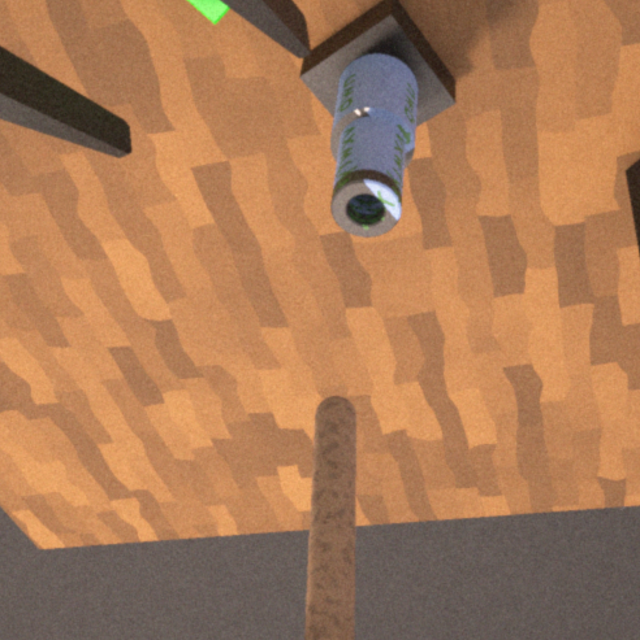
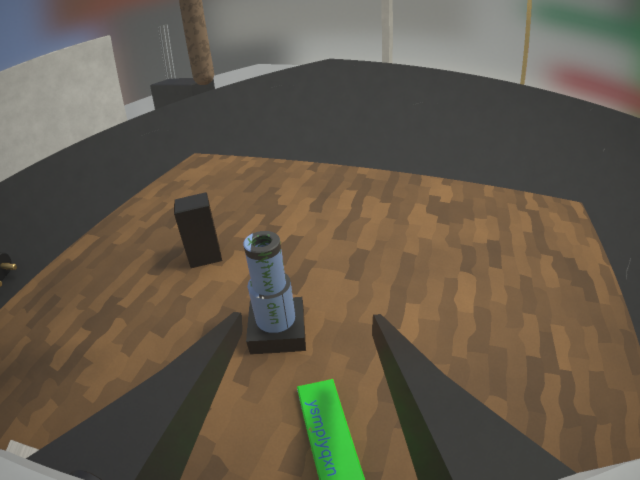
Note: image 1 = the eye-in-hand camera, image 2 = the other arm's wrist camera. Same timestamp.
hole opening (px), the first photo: (365, 210)
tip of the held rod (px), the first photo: (336, 401)
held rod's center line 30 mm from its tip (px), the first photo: (331, 574)
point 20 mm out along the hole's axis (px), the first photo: (358, 277)
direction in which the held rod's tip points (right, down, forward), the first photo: [0.00, -0.78, 0.62]
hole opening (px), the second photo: (261, 240)
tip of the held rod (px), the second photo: (205, 84)
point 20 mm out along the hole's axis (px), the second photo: (254, 194)
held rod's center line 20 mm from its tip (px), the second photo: (193, 16)
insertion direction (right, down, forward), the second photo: [0.05, 0.81, 0.58]
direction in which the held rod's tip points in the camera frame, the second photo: [0.10, 0.83, 0.55]
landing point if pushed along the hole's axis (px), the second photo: (238, 260)
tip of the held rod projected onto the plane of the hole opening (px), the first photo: (363, 152)
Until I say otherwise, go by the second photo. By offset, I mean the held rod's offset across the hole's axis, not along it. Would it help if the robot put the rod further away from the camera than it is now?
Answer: Yes
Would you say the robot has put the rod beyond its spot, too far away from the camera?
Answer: No
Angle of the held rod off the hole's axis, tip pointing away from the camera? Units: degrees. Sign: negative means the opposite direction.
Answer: -2
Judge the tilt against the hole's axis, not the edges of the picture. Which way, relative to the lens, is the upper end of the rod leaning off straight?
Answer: Away from the lens
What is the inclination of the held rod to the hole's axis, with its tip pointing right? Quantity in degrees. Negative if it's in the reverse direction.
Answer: 3
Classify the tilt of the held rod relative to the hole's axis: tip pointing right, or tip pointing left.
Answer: right
